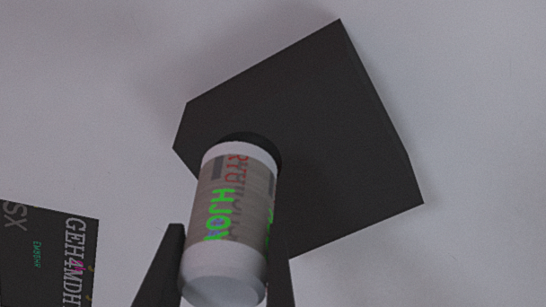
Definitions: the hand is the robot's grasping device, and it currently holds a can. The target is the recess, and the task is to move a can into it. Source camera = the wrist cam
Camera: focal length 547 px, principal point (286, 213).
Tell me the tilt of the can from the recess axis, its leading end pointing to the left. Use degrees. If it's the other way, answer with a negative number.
-1.2
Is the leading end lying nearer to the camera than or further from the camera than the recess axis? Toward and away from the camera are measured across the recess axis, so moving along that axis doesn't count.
Nearer
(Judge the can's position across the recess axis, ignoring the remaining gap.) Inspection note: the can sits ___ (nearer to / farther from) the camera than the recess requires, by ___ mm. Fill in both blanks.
Nearer to, 21.7 mm
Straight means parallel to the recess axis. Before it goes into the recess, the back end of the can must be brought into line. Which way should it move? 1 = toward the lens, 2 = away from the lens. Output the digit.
1
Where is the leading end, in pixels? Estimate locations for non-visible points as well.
(240, 164)
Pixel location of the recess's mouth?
(245, 163)
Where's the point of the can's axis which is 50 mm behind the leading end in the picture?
(220, 294)
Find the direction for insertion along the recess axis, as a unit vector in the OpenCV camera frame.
[0.00, -0.61, 0.79]
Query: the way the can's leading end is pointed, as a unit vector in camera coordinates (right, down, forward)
[0.05, -0.77, 0.63]
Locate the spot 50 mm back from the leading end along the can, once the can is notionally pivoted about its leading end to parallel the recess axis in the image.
(227, 267)
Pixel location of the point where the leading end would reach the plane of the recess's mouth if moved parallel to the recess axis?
(246, 115)
